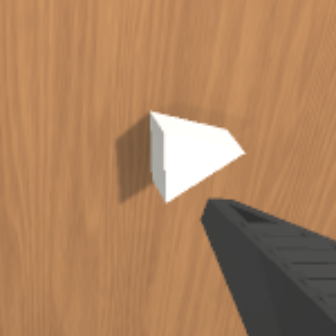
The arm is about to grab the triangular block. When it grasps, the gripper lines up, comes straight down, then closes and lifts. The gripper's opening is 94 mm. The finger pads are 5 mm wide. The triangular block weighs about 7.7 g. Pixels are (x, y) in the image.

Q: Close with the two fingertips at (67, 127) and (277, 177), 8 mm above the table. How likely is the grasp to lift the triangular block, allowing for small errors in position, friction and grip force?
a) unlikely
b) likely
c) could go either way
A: c
